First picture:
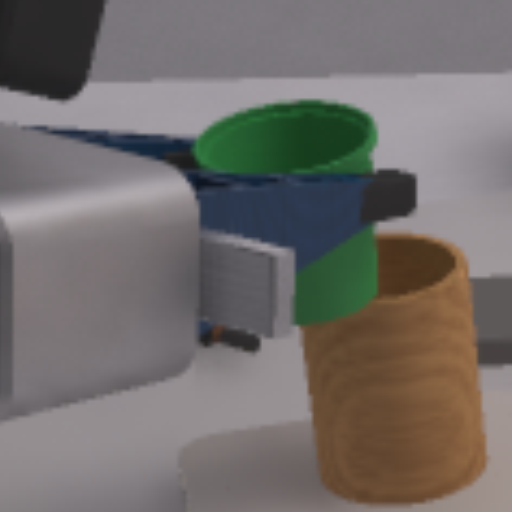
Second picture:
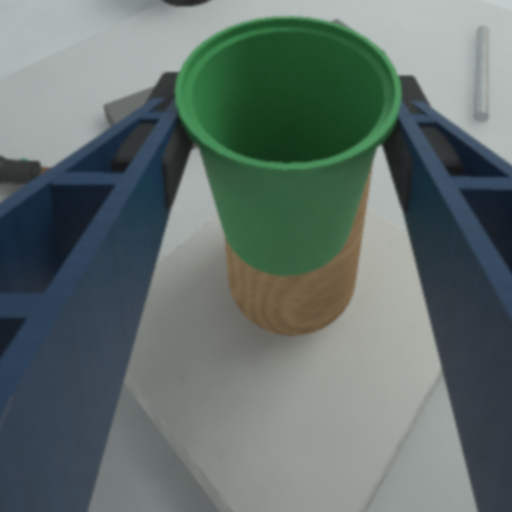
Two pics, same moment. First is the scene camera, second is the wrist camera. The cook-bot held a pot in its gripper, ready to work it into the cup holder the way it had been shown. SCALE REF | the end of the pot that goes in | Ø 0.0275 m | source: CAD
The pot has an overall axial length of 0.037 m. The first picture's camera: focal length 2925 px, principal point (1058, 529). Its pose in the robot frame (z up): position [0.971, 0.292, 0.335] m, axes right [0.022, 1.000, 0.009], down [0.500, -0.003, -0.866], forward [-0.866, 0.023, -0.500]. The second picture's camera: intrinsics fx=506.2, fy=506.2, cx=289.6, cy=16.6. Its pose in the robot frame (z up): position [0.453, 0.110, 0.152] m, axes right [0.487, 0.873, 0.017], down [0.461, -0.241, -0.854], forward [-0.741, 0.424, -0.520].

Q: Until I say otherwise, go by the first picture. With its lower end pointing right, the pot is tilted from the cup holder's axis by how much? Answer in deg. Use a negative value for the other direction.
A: 2
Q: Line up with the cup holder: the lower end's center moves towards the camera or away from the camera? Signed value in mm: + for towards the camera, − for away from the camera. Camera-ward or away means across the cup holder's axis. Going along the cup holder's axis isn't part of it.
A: -13
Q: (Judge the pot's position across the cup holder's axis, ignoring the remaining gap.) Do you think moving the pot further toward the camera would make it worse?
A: Yes
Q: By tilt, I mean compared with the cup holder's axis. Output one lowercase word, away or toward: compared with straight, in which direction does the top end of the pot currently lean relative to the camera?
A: toward
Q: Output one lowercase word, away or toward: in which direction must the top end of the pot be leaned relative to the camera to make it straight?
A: away
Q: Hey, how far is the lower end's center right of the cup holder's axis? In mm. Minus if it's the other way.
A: -15
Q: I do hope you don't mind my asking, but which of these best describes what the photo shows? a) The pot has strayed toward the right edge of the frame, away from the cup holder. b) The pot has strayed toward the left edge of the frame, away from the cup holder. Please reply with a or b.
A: b
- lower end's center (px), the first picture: (313, 294)
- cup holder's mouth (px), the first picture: (380, 266)
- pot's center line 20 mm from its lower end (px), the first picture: (298, 211)
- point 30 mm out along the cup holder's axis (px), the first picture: (365, 140)
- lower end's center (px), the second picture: (286, 211)
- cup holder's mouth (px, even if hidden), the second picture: (295, 146)
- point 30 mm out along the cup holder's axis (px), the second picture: (298, 45)
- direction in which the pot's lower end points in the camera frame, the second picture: [-0.01, 0.82, 0.57]
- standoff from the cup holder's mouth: 1 mm
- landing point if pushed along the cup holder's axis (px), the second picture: (286, 214)
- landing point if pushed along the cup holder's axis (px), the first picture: (314, 298)
